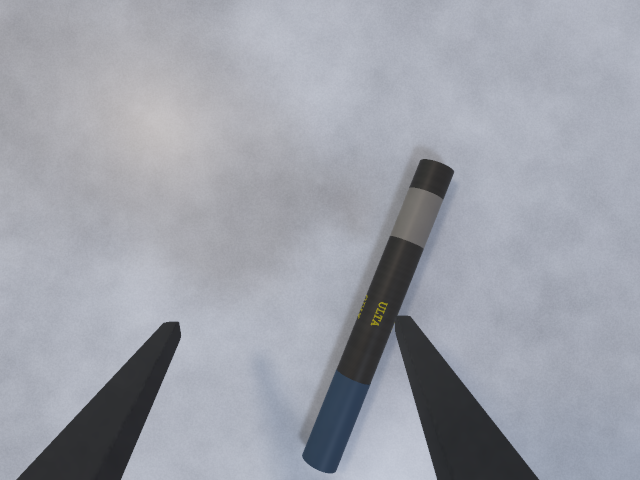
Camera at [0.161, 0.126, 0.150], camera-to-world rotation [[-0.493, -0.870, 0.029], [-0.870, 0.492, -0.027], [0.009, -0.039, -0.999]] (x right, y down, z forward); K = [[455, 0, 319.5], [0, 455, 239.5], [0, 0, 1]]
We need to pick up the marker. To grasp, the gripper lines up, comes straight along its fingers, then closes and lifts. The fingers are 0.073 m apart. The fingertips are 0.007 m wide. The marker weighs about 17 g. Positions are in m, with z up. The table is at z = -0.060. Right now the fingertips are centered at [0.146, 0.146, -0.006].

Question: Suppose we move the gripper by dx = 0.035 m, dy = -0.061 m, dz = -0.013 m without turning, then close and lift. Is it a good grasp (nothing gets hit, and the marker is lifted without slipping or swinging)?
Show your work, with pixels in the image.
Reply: Open fingertips: [289, 159] and [484, 155]
Their height above the table: 0.041 m
Way in: clear.
Between the pads: nothing. They close 0.056 m to the side of it.
Answer: No.
